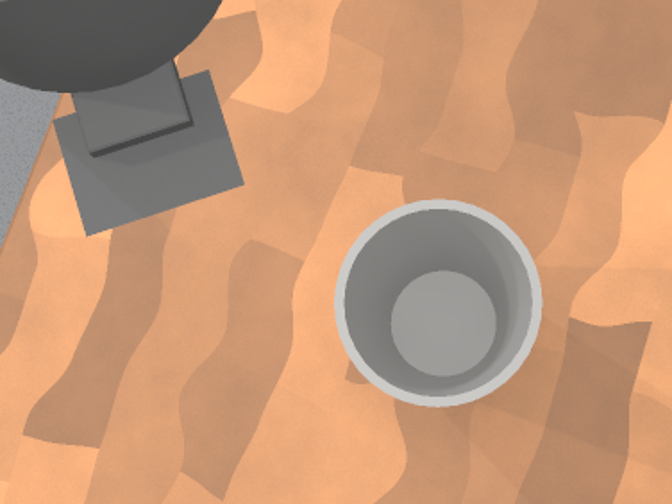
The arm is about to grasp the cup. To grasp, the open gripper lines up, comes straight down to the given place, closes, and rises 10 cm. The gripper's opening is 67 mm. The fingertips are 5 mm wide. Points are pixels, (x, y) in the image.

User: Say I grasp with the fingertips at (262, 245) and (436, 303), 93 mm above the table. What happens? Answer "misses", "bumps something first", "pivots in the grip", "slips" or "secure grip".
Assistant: secure grip
